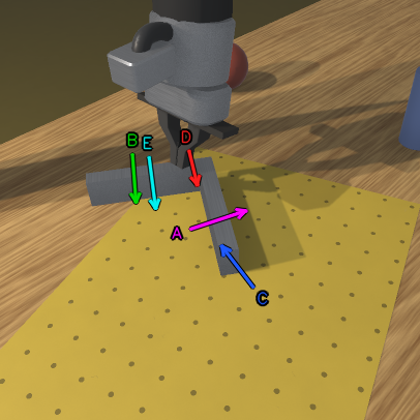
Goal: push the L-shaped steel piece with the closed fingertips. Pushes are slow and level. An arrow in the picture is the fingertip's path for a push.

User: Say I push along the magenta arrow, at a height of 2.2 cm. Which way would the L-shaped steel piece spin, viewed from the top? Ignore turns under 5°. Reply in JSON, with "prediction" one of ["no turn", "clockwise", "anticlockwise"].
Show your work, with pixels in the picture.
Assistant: The push goes from [190, 229] to [245, 210].
In the picture, it goes mostly right.
The center of mass is at [181, 197]. Projected to the push's height, it's at [180, 191].
The push's line passes below the center of mass.
Pushing right, below the center of mass, turns it counterclockwise.
Answer: {"prediction": "anticlockwise"}
